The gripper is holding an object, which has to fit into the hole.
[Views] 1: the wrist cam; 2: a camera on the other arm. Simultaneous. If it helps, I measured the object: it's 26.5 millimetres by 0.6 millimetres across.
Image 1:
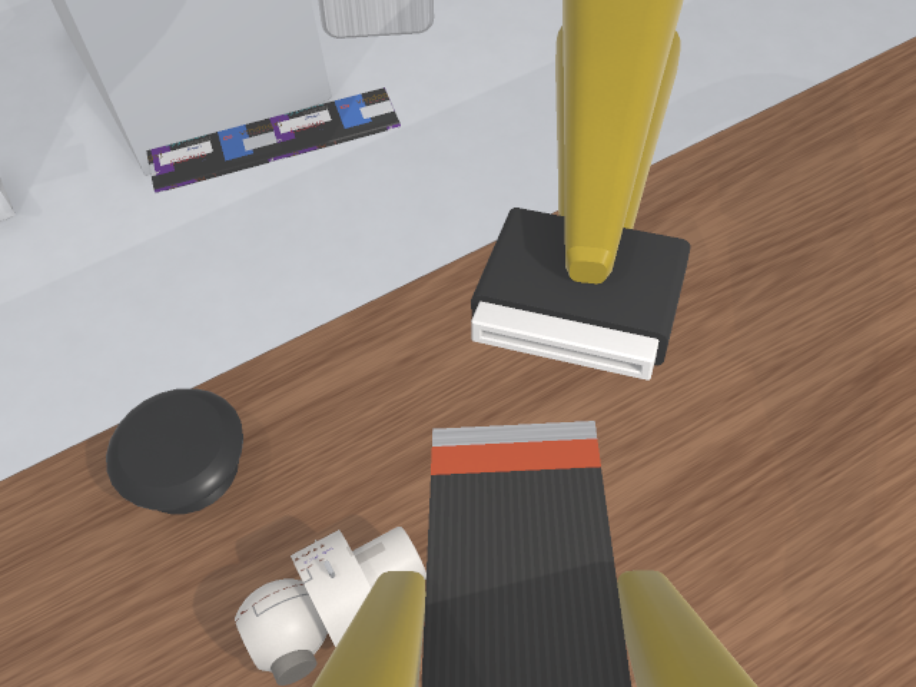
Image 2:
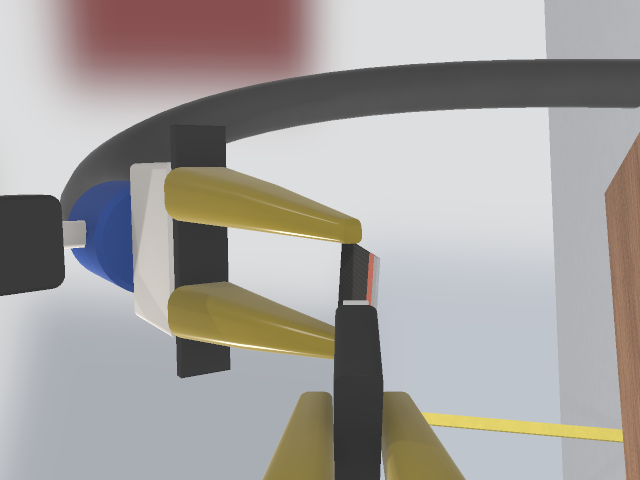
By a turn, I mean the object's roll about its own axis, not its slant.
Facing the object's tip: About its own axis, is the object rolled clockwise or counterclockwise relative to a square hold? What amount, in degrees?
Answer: clockwise, 3.8°
